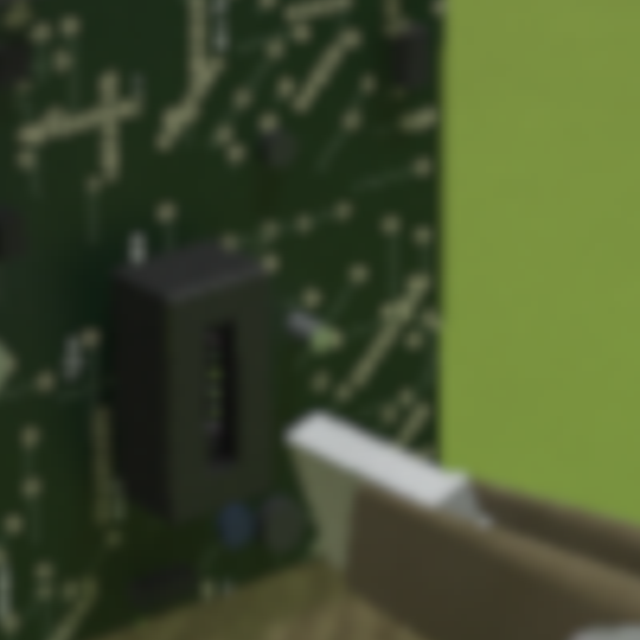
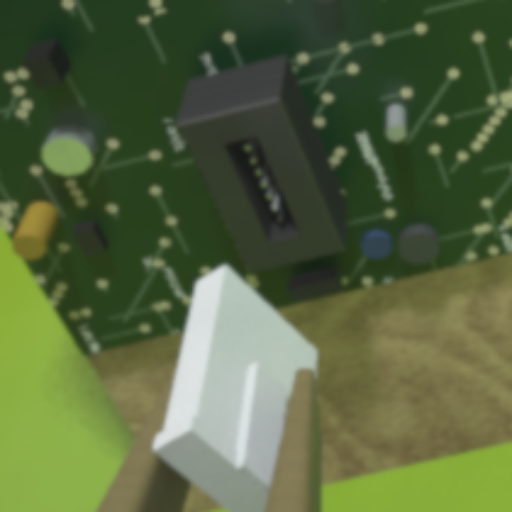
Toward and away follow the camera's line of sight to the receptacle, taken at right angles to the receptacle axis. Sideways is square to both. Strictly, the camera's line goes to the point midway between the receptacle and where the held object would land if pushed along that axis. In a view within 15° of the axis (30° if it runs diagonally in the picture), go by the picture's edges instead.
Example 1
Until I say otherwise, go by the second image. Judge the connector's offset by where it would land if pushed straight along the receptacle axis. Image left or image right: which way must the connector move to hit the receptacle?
Image left
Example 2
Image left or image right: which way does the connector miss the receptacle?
Image right
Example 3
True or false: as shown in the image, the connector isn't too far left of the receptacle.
True
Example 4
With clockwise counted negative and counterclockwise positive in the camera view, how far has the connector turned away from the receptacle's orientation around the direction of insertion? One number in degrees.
+19°
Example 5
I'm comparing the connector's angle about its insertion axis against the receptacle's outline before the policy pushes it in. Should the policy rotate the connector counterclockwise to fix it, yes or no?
No.
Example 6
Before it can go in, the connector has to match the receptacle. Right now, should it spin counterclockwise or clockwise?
clockwise
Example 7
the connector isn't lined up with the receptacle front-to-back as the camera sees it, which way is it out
back, away from the camera
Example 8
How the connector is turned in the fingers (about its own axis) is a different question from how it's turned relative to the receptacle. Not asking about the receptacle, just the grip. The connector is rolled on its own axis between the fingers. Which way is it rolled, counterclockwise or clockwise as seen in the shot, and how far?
Counterclockwise, 32°
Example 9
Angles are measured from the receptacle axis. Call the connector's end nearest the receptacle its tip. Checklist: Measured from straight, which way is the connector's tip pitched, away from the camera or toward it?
The tip is pitched 2° away from the camera.
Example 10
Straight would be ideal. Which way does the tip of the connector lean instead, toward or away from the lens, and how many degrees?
Away from the lens, 2°
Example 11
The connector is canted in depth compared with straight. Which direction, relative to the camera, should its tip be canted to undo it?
Toward the camera
